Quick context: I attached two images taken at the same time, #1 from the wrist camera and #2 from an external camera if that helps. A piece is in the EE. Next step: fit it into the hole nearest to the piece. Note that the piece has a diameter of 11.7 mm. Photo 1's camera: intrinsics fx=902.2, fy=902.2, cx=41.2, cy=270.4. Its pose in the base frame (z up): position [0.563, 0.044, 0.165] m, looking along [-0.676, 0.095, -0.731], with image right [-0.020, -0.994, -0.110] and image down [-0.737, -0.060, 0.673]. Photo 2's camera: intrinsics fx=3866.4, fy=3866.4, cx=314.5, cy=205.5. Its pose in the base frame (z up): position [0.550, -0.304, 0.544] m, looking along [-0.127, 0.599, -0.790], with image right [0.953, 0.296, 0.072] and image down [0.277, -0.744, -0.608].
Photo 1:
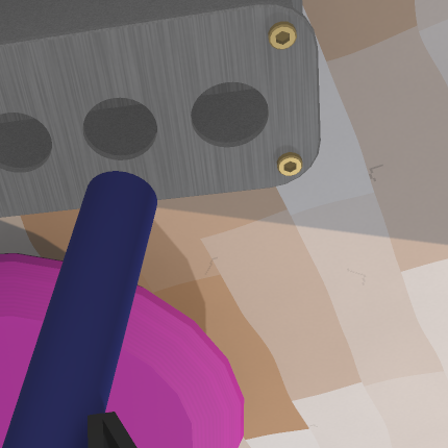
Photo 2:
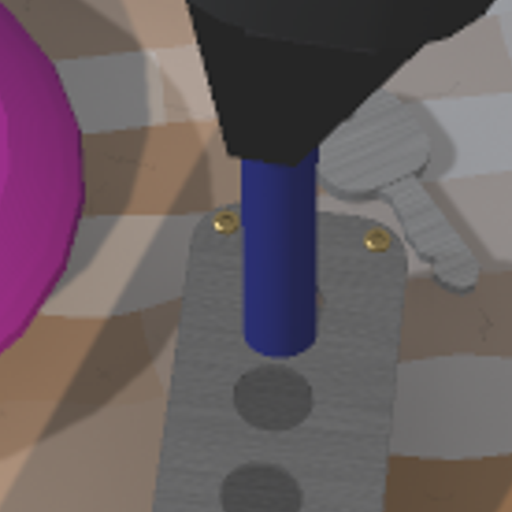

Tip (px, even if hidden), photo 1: (122, 194)
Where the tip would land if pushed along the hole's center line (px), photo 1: (127, 128)

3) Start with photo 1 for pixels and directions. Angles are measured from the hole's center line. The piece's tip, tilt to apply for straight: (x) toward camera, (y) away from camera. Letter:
y

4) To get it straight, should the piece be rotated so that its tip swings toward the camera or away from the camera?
Away from the camera
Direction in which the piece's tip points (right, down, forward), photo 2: [0.00, 0.74, 0.67]
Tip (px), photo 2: (280, 335)
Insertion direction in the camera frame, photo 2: [-0.07, 0.61, 0.79]
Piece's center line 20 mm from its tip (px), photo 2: (280, 242)

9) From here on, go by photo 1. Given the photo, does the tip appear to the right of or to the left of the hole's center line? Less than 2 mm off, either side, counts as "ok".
ok

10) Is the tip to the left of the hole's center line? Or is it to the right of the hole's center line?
Right
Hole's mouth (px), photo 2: (273, 397)
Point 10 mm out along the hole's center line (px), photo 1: (117, 162)
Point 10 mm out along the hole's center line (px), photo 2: (277, 362)
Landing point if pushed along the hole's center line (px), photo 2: (272, 404)
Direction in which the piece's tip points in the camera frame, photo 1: [0.25, -0.74, 0.62]

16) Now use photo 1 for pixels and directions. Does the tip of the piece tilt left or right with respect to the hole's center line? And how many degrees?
8° right
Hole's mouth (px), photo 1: (119, 129)

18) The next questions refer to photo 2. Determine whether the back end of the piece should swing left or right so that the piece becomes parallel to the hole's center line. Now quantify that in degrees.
5° right

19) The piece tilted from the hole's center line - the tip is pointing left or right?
Right
